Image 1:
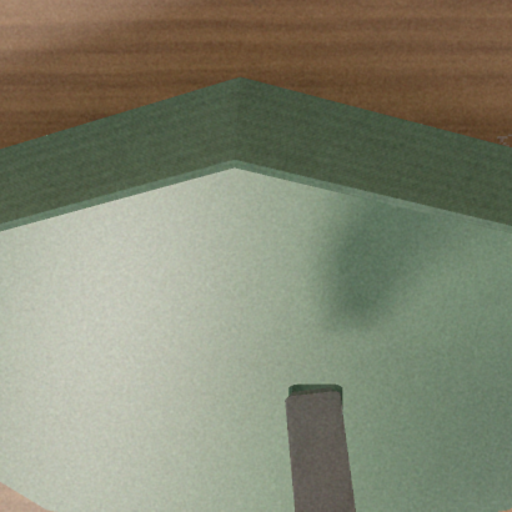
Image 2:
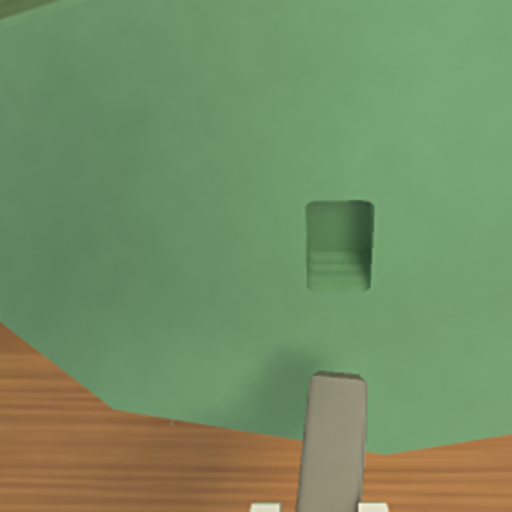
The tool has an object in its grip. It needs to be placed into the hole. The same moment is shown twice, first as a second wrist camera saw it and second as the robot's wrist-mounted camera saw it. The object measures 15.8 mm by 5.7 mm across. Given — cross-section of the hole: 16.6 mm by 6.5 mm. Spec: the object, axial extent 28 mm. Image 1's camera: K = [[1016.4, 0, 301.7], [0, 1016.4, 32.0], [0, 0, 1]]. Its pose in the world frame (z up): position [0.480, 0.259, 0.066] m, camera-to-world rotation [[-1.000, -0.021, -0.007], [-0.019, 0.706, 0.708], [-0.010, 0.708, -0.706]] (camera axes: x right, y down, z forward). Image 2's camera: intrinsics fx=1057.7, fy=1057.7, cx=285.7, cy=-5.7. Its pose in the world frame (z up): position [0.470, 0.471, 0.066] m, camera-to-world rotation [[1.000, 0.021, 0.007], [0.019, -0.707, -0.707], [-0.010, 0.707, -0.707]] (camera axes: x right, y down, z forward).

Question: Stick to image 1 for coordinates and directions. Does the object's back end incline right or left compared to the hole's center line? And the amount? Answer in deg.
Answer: Right, 6 deg

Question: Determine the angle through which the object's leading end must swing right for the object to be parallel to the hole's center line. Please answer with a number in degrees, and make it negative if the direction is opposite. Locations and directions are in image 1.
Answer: 6

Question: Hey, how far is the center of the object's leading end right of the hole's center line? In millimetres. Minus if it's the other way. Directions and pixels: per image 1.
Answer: -0.3

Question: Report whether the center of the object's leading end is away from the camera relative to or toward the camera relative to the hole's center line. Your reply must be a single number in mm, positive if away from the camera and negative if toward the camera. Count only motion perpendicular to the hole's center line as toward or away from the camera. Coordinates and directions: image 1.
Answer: -15.9

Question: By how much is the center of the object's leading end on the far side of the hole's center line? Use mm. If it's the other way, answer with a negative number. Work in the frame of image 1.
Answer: -15.9

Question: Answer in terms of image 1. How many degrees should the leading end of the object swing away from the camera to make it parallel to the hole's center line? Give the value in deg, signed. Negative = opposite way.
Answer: -3

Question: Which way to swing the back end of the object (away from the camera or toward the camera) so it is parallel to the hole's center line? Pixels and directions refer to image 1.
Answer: Away

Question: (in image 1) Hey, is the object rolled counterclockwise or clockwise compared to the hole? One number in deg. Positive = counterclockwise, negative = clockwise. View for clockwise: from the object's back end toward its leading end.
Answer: 1

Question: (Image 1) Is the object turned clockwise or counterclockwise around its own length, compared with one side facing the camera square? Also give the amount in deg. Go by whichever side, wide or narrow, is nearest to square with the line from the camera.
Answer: Clockwise, 1 deg
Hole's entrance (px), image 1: [316, 415]
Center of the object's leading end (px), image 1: [314, 422]
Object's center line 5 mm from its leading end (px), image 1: [319, 468]
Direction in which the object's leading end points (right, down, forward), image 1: [-0.10, -0.67, 0.74]
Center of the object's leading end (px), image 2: [339, 400]
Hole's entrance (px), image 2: [339, 249]
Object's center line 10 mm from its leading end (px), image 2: [331, 503]
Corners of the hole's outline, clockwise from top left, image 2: [304, 200], [375, 200], [370, 292], [307, 292]
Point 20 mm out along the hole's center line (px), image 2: [345, 458]
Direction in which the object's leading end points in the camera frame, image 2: [0.12, -0.74, 0.67]
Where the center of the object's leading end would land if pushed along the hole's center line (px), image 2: [337, 328]
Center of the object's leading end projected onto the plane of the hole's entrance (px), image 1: [314, 353]
